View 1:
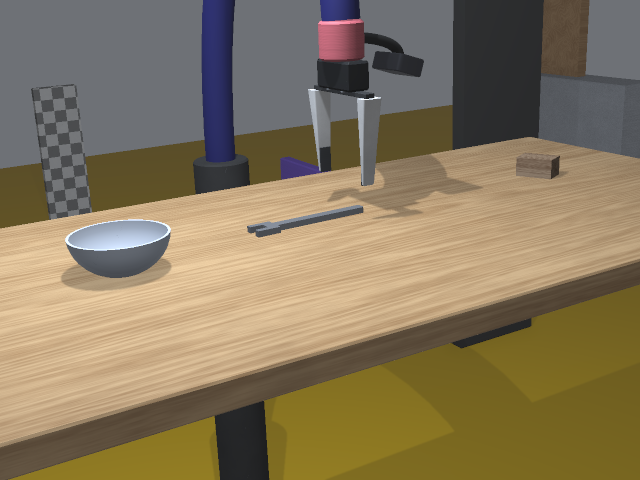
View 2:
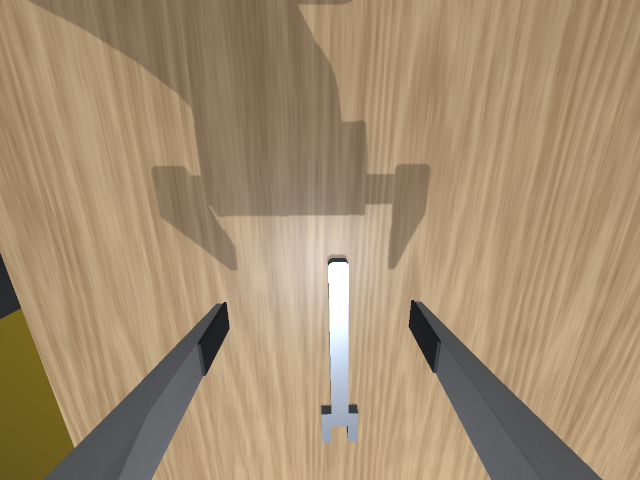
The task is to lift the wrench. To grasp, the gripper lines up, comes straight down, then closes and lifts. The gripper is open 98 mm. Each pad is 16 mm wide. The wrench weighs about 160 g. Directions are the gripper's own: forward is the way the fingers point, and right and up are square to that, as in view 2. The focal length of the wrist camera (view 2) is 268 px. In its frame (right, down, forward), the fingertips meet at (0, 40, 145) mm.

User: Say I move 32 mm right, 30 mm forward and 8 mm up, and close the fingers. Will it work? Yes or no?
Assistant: No

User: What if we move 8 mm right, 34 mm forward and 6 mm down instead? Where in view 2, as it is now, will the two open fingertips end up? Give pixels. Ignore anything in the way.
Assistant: (257, 293) and (403, 292)
